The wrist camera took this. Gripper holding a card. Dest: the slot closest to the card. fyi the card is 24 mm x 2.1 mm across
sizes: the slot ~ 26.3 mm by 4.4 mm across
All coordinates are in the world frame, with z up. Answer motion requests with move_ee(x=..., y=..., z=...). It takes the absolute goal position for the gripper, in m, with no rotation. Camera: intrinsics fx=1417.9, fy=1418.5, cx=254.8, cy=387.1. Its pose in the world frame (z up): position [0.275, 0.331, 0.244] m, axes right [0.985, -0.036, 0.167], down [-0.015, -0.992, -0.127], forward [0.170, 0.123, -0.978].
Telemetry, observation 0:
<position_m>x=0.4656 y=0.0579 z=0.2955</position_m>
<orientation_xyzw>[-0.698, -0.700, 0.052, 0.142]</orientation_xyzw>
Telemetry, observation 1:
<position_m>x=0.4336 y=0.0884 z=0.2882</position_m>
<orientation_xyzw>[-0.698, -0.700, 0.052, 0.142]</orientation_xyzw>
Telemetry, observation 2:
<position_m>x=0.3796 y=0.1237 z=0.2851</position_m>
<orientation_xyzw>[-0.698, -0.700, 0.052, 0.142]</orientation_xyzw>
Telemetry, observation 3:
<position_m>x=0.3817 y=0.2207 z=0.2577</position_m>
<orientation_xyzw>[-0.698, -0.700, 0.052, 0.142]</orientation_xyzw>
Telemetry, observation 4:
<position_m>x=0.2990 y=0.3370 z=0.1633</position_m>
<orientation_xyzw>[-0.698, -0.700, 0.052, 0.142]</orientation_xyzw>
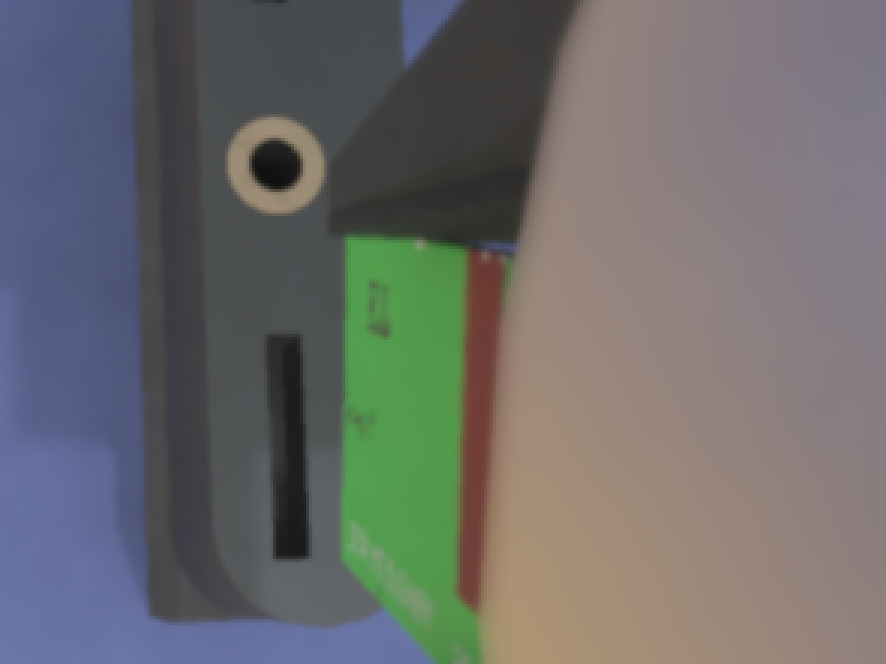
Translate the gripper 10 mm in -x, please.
move_ee(x=0.2890, y=0.3370, z=0.1633)

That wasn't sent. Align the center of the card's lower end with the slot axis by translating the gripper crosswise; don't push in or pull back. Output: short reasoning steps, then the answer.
Now at x=0.2990 y=0.3370 z=0.1633
Move by x=0.0067 y=0.0016 z=0.0000
x: 0.2990 + 0.0067 = 0.3057
y: 0.3370 + 0.0016 = 0.3386
z: 0.1633 + 0.0000 = 0.1633
Answer: move_ee(x=0.3057, y=0.3386, z=0.1633)
